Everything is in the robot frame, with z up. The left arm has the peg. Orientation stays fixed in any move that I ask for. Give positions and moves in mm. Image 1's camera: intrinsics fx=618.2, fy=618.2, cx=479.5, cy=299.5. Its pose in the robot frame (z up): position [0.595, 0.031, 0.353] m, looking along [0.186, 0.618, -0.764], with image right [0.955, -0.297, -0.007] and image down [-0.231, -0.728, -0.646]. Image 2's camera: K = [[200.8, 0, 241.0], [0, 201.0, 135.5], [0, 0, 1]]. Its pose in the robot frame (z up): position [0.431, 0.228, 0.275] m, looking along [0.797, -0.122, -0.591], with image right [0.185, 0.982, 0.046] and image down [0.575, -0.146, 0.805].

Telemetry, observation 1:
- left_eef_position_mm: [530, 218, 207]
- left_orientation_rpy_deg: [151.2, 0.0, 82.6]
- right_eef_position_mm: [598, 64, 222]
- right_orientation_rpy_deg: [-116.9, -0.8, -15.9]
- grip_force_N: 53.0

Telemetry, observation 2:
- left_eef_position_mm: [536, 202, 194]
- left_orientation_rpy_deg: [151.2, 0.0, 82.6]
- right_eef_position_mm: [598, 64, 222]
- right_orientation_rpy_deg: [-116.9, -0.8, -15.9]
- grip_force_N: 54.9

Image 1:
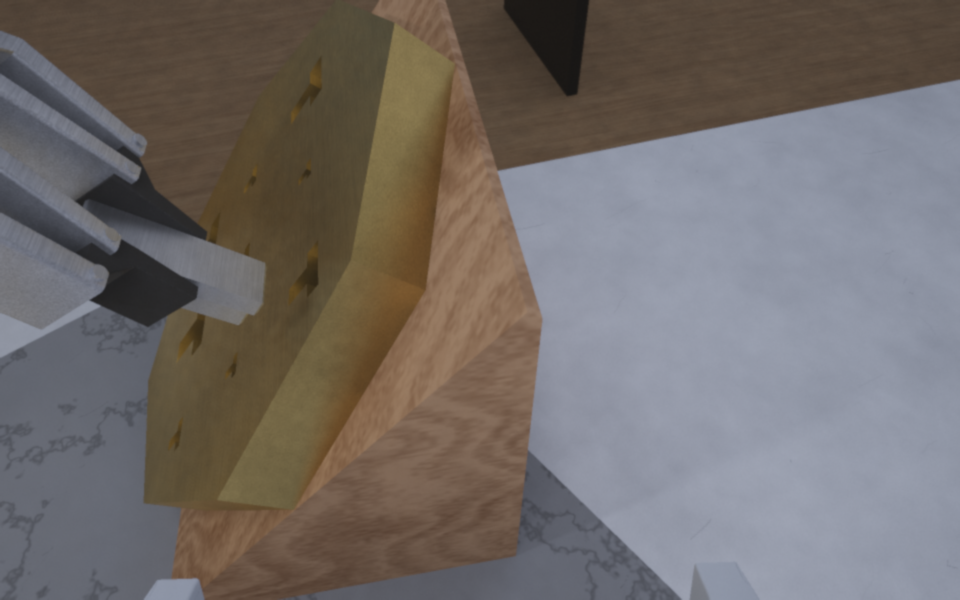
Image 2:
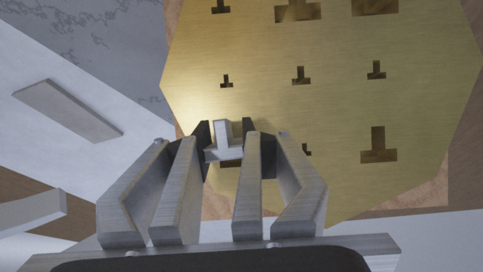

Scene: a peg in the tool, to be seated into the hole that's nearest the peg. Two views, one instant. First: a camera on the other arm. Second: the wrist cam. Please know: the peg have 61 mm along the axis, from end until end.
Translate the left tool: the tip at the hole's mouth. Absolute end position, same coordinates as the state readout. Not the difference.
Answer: [556, 200, 201]
